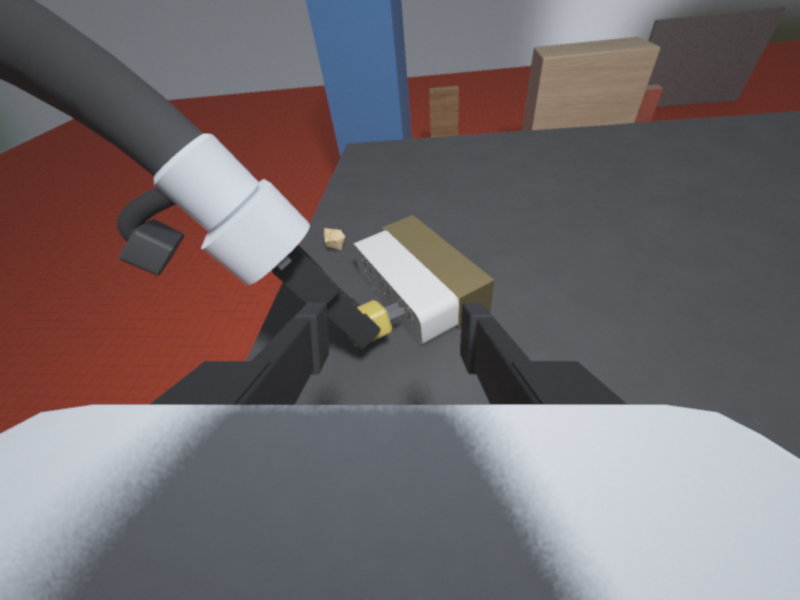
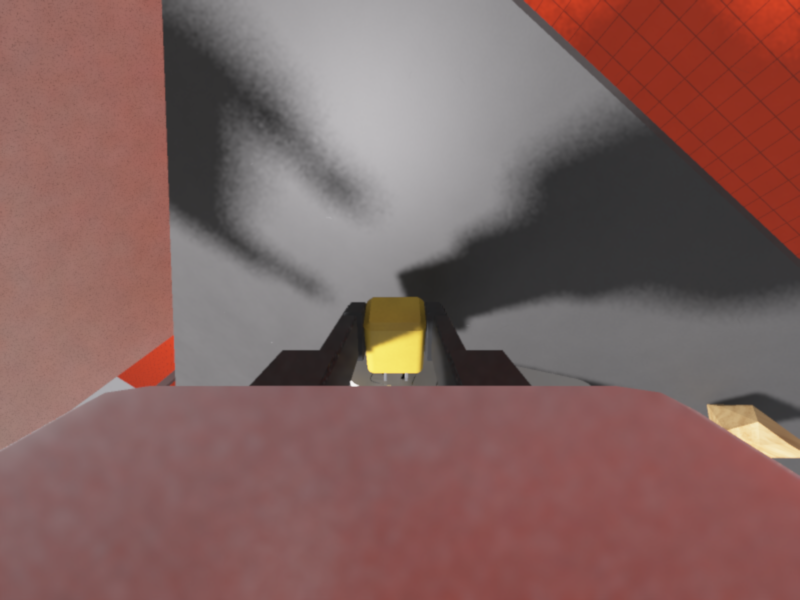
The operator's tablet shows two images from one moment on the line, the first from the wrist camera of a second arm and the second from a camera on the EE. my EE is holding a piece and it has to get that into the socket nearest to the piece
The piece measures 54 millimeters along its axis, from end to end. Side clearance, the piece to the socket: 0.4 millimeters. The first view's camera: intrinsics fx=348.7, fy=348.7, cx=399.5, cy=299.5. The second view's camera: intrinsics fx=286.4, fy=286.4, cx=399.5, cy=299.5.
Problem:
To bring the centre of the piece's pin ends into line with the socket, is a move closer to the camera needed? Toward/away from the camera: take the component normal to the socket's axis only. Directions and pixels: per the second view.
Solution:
No
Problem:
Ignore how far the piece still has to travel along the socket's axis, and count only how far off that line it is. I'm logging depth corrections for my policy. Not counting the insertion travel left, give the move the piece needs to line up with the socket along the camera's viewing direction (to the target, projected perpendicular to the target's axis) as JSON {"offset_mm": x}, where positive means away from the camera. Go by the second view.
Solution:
{"offset_mm": 5.7}
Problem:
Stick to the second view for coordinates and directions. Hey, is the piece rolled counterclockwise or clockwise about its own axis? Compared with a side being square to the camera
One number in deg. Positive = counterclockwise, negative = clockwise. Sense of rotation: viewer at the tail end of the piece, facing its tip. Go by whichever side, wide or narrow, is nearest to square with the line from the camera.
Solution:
-1
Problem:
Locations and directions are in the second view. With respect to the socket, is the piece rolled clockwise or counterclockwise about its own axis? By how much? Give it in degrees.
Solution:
19° counterclockwise
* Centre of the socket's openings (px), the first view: [405, 311]
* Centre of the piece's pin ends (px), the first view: [401, 307]
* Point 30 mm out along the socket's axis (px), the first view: [378, 325]
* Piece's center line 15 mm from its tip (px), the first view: [387, 313]
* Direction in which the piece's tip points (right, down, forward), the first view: [0.88, -0.39, 0.26]
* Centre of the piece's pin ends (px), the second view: [396, 377]
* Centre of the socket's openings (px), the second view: [394, 372]
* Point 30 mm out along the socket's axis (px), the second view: [391, 338]
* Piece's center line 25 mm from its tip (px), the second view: [395, 349]
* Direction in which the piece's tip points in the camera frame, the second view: [0.00, 0.79, 0.62]
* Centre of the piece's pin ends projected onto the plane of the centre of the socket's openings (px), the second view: [396, 379]
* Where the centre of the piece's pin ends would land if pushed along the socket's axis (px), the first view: [403, 306]
